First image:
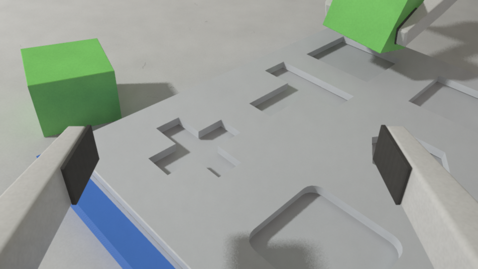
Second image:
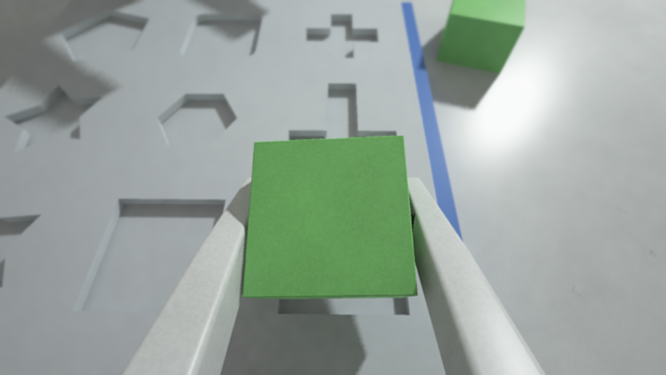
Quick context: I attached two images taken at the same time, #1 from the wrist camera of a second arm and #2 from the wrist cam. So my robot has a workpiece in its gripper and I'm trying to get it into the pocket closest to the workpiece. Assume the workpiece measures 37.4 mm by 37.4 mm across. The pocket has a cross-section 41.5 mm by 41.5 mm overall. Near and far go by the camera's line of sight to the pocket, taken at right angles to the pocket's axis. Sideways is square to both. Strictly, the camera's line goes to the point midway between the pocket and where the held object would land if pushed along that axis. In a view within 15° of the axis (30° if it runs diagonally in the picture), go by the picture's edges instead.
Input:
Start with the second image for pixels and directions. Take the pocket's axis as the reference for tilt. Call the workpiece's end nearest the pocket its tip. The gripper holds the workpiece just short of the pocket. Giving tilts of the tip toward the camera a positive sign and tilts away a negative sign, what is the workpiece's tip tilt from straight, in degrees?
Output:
-14°
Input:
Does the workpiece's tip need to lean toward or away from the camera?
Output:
It needs to lean toward the camera.
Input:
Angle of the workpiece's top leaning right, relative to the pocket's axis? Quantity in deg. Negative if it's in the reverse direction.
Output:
-4
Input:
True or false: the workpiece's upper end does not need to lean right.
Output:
false
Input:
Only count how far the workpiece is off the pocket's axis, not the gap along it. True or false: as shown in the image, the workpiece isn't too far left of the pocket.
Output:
False
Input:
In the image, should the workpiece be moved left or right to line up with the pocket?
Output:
Right
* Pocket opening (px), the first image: [354, 57]
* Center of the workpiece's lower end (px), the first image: [364, 37]
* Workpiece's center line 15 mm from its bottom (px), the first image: [376, 11]
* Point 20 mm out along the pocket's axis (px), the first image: [363, 25]
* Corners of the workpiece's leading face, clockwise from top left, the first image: [322, 24], [351, 23], [404, 48], [380, 53]
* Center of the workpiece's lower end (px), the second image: [336, 235]
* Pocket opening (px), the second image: [343, 251]
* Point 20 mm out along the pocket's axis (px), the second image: [345, 226]
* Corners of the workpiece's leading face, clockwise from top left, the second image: [279, 181], [392, 177], [401, 297], [274, 299]
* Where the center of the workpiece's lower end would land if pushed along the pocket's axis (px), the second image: [336, 251]
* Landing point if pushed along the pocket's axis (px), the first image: [357, 58]
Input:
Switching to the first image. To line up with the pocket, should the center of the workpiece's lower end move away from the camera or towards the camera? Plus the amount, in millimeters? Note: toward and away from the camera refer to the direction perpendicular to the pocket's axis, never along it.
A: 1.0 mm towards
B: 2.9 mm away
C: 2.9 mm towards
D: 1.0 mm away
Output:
D
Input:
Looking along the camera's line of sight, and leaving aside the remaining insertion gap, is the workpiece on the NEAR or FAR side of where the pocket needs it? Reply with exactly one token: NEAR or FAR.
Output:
NEAR
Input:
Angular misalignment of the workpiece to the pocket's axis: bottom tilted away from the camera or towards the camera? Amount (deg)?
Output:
11° towards
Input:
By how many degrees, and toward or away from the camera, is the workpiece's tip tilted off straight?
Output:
11 degrees, toward the camera.
